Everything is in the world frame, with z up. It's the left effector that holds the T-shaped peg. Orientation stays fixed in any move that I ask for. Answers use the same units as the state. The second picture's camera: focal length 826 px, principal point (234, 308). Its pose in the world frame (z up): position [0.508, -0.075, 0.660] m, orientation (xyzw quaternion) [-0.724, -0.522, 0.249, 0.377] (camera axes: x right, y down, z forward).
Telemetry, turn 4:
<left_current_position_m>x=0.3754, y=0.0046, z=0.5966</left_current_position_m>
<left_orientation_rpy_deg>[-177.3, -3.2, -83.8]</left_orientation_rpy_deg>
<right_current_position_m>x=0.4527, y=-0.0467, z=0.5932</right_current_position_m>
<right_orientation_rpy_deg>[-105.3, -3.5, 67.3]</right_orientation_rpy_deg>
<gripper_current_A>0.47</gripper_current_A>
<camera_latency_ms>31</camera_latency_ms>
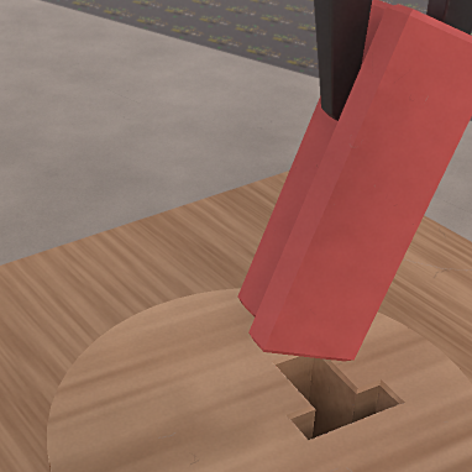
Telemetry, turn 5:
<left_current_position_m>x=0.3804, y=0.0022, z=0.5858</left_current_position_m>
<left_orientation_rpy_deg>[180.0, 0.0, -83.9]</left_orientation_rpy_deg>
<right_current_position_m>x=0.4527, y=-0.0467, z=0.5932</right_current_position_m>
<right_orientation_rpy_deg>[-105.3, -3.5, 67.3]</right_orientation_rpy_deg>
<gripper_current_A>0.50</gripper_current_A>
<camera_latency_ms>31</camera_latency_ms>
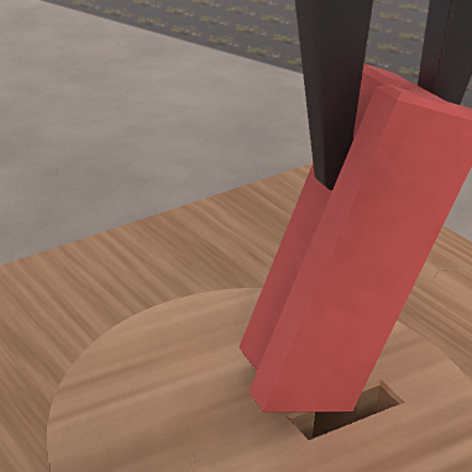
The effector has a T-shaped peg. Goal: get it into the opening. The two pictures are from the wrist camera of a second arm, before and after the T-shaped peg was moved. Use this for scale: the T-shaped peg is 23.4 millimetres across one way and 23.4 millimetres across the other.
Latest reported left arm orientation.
[180.0, 0.0, -83.9]
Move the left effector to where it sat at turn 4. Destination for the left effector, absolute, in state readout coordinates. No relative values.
x=0.3754, y=0.0046, z=0.5966
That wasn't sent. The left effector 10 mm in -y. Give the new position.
x=0.3804, y=-0.0078, z=0.5858
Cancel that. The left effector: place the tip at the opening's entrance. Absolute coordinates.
x=0.3805, y=0.0129, z=0.5822
